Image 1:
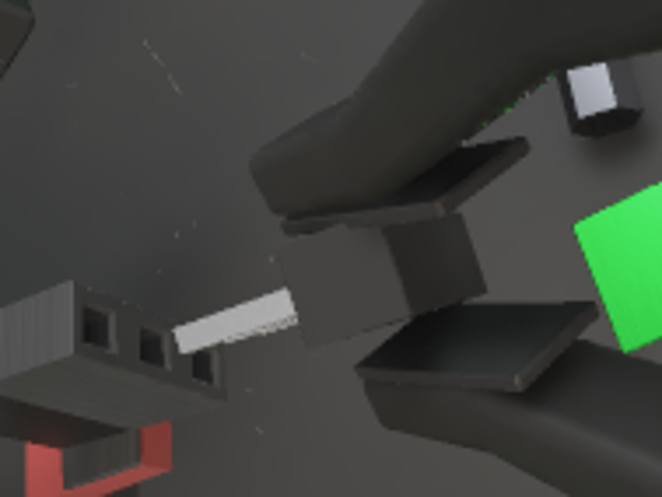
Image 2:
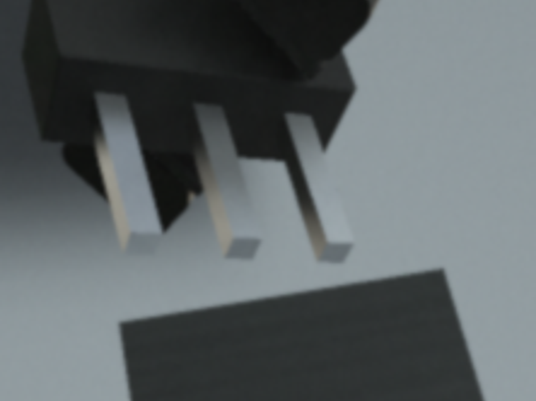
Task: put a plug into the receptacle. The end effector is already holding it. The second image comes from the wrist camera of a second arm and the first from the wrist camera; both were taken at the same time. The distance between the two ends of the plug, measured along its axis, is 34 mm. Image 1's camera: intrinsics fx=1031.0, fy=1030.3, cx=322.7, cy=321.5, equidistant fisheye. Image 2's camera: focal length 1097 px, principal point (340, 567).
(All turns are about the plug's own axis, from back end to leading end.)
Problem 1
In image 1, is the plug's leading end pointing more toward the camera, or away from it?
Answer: away
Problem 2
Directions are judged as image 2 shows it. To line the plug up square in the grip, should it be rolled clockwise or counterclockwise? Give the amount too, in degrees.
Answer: clockwise, 22°
